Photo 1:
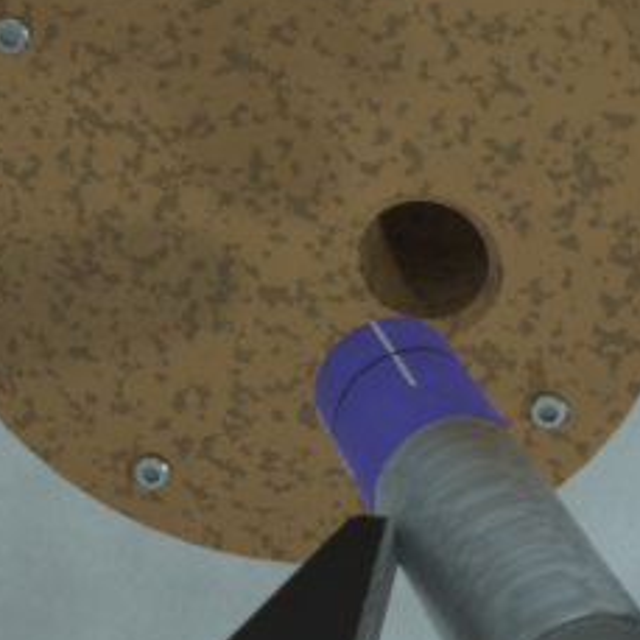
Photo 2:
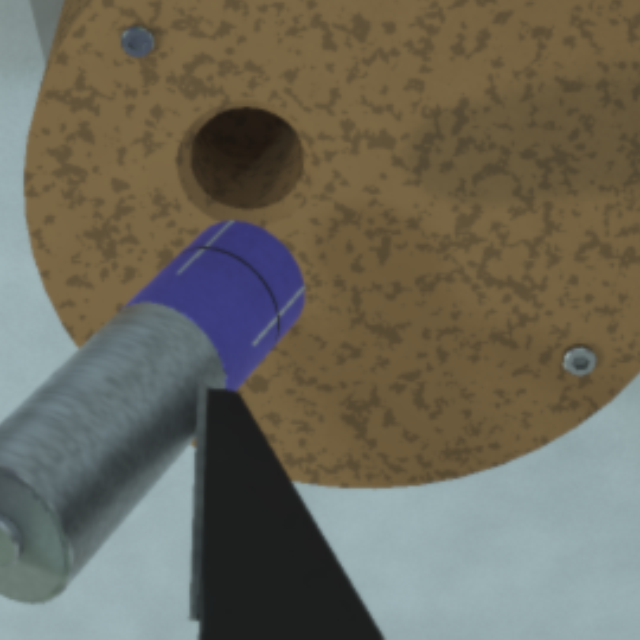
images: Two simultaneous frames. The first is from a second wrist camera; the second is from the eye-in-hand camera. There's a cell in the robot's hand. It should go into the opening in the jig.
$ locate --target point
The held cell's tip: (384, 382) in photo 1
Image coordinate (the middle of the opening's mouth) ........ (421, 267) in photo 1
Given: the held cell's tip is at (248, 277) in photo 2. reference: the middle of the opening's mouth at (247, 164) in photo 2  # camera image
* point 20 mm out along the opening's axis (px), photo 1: (393, 356)
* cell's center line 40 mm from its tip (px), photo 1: (534, 619)
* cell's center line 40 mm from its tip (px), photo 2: (61, 472)
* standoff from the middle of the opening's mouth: 26.4 mm
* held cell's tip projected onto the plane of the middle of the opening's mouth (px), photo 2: (246, 170)
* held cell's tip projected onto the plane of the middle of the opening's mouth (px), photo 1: (421, 260)

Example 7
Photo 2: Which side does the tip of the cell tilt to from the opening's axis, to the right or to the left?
right

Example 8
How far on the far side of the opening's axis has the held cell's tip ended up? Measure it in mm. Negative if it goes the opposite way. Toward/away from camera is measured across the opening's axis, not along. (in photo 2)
+0.8

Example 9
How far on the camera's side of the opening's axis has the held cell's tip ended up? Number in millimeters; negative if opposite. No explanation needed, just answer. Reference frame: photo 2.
-0.8

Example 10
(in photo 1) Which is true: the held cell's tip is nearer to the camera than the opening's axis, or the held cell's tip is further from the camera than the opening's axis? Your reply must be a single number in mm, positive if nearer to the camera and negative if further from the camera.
+0.8

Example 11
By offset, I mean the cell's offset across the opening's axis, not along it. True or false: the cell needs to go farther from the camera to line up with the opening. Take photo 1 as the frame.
True
